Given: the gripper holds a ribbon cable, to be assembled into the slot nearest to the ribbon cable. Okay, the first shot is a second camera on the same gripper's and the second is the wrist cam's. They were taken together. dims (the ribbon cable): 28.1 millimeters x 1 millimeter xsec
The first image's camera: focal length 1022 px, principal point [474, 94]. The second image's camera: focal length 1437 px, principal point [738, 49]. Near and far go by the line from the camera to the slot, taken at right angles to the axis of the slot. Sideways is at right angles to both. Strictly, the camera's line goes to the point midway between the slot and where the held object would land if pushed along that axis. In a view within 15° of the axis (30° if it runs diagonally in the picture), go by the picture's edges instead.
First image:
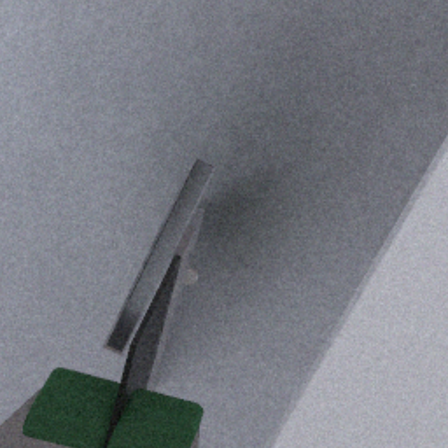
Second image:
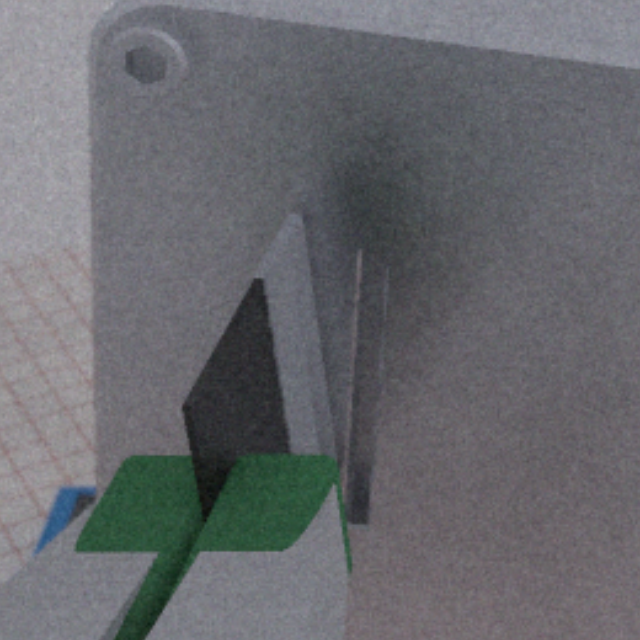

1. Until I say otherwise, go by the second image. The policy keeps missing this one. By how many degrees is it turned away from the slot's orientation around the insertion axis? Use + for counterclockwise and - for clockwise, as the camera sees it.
9°
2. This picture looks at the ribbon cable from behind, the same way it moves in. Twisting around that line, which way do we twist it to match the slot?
Clockwise.
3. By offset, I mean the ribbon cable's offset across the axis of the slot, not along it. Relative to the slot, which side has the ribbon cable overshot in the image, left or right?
Left
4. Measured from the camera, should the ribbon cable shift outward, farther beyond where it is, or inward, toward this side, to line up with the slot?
Outward
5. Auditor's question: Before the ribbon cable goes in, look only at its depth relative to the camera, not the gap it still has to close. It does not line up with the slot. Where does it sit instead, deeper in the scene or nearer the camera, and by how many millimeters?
Nearer the camera, 3.1 mm
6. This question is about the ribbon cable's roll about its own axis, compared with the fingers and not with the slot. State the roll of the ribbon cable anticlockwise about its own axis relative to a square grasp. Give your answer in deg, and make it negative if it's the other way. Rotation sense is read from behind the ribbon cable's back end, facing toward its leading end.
0
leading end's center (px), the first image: [174, 305]
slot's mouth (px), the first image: [156, 261]
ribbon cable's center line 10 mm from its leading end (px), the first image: [150, 357]
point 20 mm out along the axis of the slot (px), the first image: [96, 366]
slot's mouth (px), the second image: [364, 396]
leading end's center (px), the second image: [316, 355]
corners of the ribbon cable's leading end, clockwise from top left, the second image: [289, 215], [302, 214], [340, 485], [329, 485]
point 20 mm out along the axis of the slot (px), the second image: [306, 561]
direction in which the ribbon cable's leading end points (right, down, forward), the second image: [0.00, -0.39, 0.92]
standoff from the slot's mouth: 0.7 mm
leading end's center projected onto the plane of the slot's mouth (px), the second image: [318, 351]
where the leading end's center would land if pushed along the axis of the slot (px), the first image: [176, 301]
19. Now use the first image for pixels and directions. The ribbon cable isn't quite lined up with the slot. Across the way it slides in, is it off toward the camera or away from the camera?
away
